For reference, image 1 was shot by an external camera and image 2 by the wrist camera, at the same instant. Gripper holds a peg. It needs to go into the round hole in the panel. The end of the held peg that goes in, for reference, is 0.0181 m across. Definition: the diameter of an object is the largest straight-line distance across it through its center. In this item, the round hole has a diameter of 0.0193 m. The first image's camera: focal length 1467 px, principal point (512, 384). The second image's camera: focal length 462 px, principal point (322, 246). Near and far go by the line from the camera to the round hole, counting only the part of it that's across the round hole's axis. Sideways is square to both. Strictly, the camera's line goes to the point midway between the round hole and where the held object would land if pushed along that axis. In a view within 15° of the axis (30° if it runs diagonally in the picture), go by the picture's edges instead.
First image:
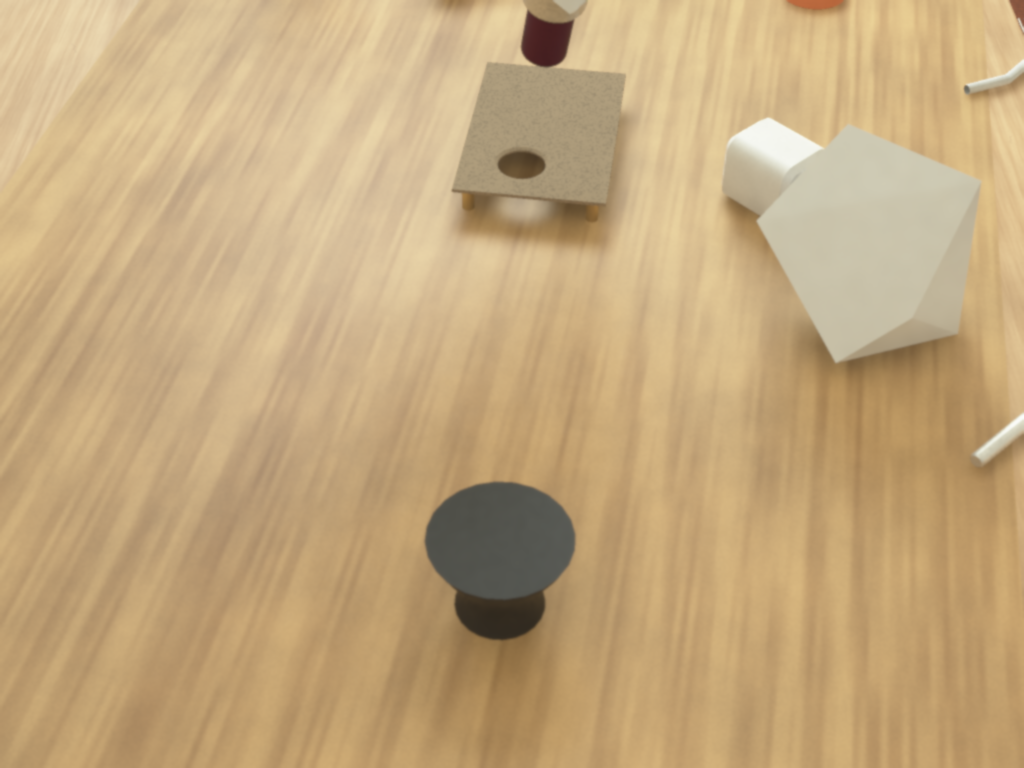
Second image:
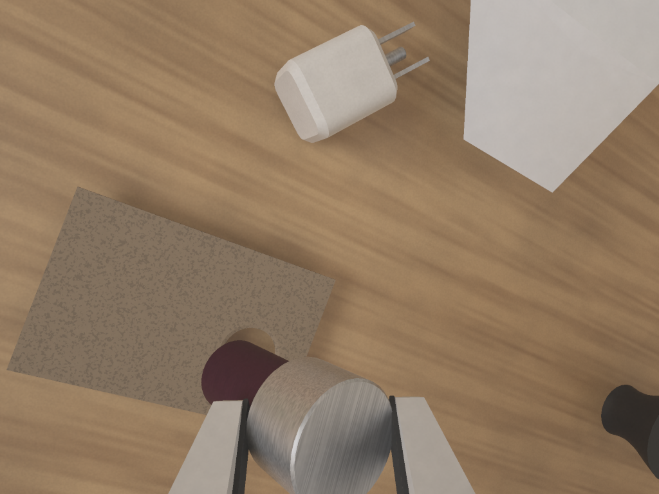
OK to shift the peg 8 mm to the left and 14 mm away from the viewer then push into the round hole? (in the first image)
No. That move goes the wrong way. Tilt the peg's back end 6 degrees to the left and 18 degrees away from the viewer, pivoting on its tip. Shift the peg 8 mm to the left and 14 mm toward the viewer. Then guide it straight in.

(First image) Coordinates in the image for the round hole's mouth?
(521, 163)

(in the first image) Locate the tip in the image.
(543, 52)

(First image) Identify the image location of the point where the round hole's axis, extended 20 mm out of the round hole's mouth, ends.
(522, 121)

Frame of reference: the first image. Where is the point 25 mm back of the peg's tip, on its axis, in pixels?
(552, 8)

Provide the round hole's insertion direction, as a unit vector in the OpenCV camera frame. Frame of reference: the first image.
[-0.01, 0.71, 0.70]

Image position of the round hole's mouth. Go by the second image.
(249, 354)

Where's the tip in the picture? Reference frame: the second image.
(231, 372)

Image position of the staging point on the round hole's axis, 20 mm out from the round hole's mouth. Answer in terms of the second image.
(259, 375)

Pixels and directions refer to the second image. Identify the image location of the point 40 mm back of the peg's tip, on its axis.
(324, 431)

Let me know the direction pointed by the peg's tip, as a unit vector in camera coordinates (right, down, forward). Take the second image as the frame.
[-0.61, -0.07, 0.79]

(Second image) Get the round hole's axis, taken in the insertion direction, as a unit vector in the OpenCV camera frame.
[-0.31, -0.11, 0.94]

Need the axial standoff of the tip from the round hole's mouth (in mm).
42 mm

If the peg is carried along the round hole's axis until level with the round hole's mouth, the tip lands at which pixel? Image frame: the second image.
(215, 327)

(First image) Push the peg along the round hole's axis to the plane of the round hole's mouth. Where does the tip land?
(540, 142)
